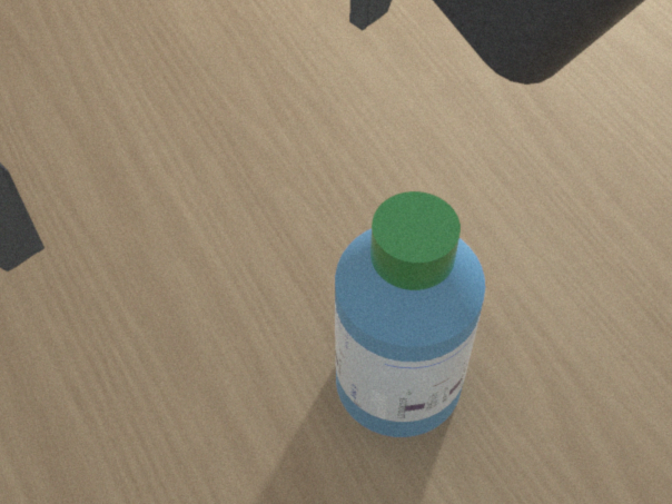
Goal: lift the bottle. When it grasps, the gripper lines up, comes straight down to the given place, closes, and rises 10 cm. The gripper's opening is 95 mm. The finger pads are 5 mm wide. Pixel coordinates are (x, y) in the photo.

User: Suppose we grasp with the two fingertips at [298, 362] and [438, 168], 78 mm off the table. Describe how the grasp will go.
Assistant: It slips out of the fingers as they lift.
